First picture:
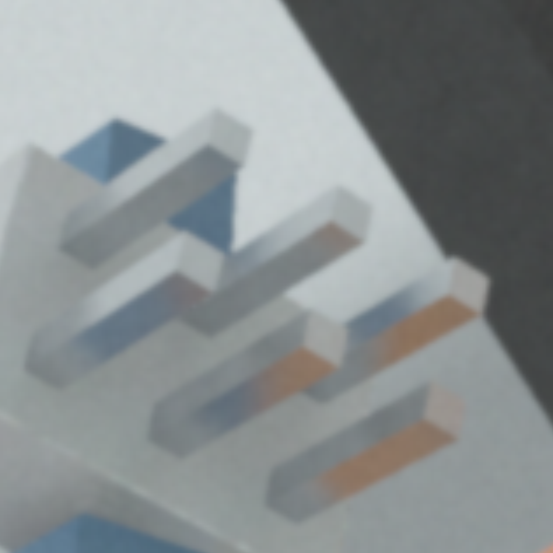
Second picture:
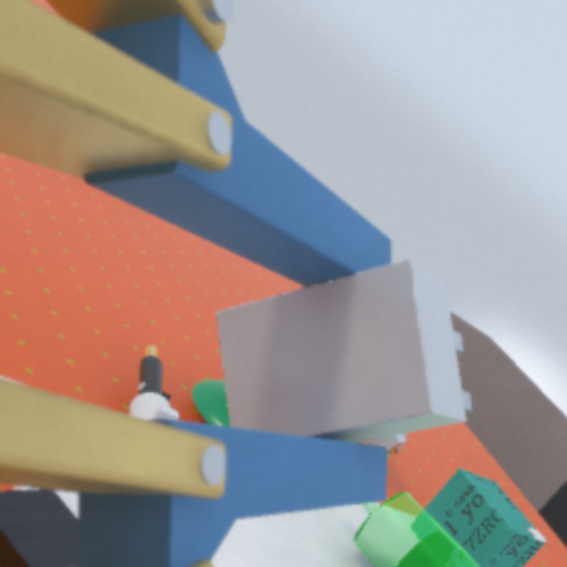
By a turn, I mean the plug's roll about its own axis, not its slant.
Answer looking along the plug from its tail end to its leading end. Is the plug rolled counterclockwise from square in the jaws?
yes

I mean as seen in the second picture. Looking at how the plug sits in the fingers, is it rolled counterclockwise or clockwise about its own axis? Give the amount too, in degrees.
counterclockwise, 10°

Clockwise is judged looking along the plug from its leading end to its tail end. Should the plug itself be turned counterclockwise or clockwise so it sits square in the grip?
counterclockwise

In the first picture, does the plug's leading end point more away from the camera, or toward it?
toward
